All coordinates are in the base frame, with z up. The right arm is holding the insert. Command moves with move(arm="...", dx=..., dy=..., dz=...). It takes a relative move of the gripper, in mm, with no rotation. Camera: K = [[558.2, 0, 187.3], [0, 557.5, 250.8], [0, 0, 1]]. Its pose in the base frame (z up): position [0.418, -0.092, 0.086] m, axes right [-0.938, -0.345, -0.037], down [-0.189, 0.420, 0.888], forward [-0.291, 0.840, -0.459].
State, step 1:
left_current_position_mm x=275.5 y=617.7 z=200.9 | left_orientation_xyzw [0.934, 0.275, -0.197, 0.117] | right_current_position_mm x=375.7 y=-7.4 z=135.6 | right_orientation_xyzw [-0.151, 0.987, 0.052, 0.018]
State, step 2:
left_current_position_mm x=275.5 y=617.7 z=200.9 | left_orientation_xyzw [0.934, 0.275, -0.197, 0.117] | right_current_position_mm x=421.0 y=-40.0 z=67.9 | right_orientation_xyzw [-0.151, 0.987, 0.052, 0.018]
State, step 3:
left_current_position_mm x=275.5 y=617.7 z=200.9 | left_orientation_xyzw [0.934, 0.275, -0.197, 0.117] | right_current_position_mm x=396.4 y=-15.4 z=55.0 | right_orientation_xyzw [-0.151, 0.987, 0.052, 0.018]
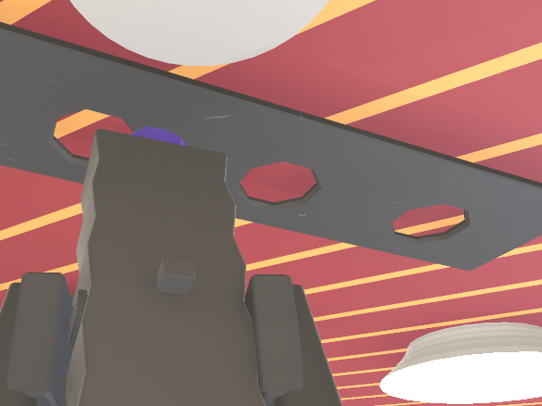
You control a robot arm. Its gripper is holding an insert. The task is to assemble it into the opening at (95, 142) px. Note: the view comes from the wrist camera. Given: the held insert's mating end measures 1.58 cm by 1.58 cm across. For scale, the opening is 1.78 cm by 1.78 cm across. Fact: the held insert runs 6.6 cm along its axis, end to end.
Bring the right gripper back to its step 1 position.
move(arm="right", dx=-20.7, dy=8.0, dz=80.6)
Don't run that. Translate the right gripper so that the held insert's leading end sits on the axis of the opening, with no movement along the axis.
move(arm="right", dx=8.8, dy=16.0, dz=0.0)
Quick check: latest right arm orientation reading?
[-0.151, 0.987, 0.052, 0.018]
